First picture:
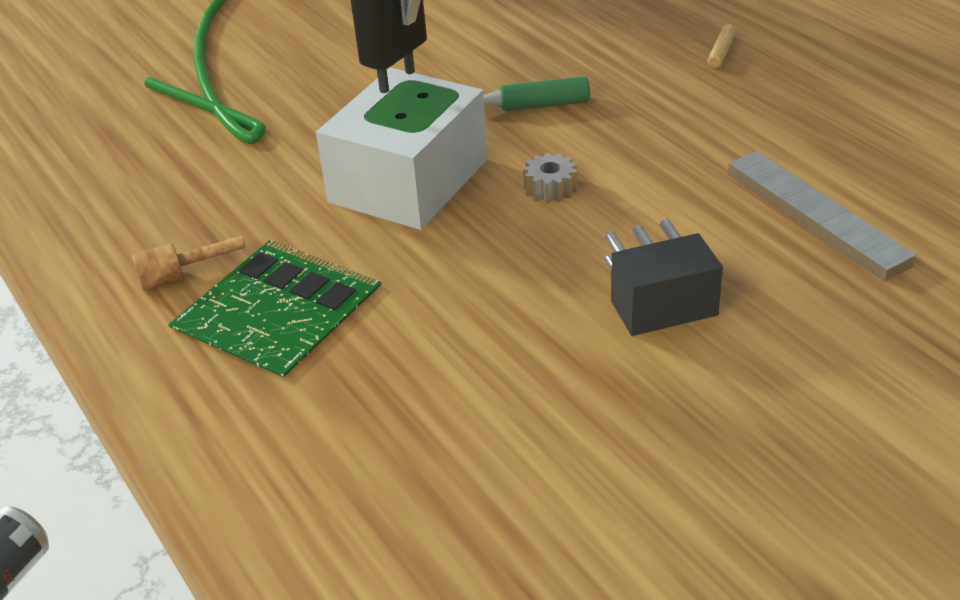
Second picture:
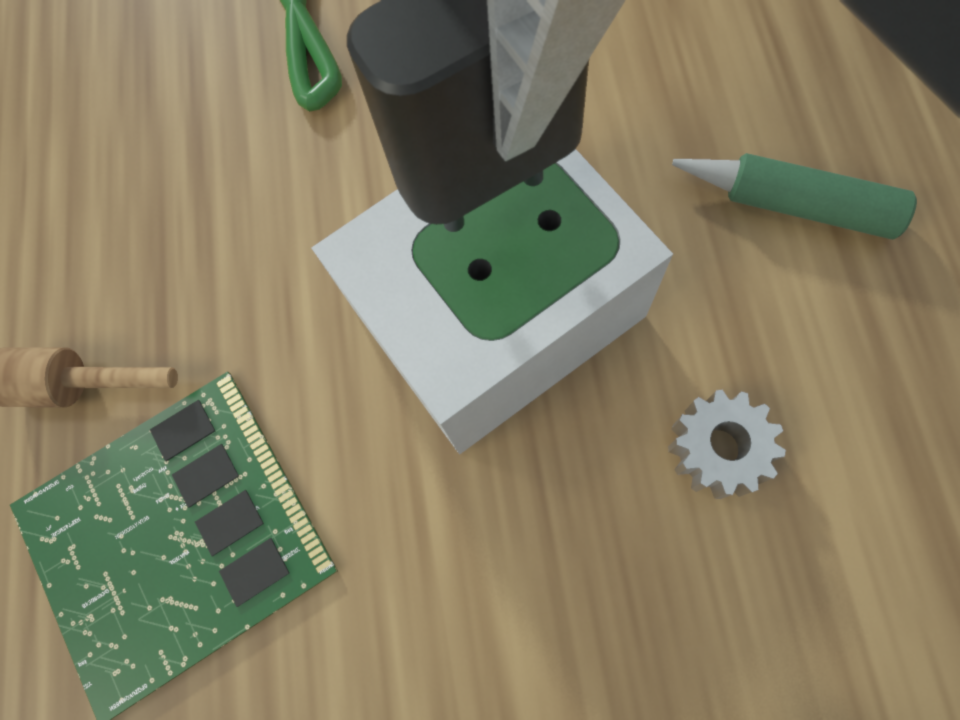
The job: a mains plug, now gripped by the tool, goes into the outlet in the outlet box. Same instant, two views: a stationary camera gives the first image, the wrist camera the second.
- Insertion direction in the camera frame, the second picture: [0.08, 0.29, 0.95]
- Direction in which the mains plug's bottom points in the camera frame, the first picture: [0.07, 0.77, 0.63]
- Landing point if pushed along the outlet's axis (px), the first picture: [399, 103]
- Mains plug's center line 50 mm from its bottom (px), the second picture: [472, 10]
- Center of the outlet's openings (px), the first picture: [411, 105]
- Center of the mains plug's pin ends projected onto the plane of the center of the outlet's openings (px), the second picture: [496, 226]
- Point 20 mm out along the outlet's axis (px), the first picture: [407, 66]
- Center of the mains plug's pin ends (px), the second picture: [493, 201]

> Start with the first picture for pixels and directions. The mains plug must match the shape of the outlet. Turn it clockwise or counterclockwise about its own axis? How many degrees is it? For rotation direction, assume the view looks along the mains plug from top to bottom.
Counterclockwise, 5 degrees

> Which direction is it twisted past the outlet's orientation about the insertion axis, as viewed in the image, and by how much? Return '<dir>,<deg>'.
clockwise,5
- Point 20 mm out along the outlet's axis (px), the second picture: [511, 197]

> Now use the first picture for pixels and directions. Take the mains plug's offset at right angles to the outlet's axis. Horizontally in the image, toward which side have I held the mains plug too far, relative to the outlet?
The left.
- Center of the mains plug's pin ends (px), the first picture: [397, 81]
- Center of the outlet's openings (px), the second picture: [514, 244]

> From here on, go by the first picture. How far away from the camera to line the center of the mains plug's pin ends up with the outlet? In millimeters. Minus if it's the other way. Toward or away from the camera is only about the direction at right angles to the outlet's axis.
-3.2

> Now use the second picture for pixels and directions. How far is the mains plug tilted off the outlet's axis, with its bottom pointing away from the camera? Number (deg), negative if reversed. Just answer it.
-1
